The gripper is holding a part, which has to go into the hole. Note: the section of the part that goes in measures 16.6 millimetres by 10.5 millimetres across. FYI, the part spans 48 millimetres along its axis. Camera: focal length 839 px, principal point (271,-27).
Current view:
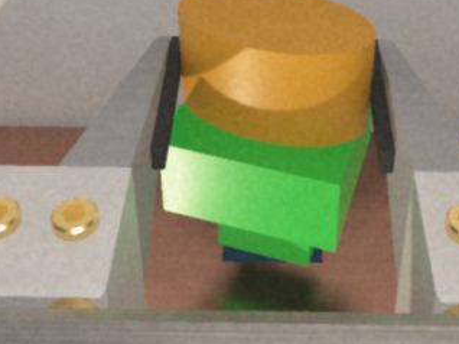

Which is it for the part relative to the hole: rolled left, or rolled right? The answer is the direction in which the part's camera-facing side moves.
left
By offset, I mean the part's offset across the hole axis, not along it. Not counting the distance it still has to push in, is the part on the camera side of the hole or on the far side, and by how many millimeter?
On the camera side, 6.1 mm.
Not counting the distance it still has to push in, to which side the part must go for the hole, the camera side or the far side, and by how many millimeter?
To the far side, 6.1 mm.
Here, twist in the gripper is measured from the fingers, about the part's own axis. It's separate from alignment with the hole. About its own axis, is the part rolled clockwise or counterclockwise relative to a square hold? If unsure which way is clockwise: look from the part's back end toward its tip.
clockwise
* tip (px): (271,234)
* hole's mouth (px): (272,234)
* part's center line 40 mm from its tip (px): (274,59)
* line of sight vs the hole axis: 41 degrees
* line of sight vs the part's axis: 41 degrees
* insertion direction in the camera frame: [-0.01, 0.85, 0.52]
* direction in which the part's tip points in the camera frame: [-0.01, 0.85, 0.52]
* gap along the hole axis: 7.2 mm
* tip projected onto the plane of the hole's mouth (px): (271,260)
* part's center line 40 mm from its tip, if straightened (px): (274,59)
